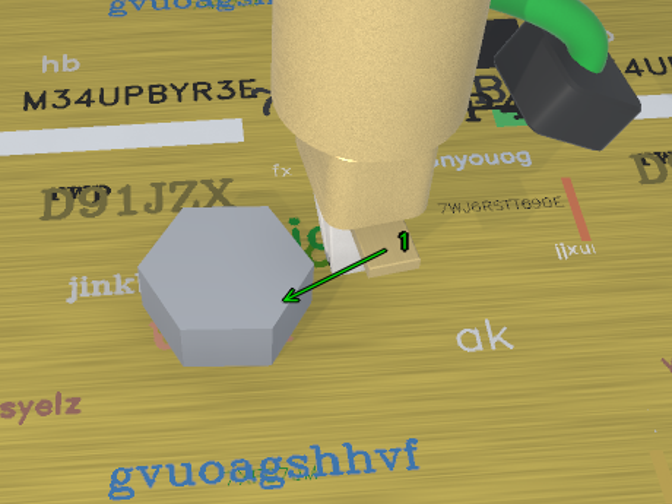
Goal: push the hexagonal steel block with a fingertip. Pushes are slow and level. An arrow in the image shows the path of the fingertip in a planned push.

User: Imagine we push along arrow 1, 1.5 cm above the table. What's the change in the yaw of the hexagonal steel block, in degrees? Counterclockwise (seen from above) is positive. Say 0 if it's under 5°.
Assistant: -18
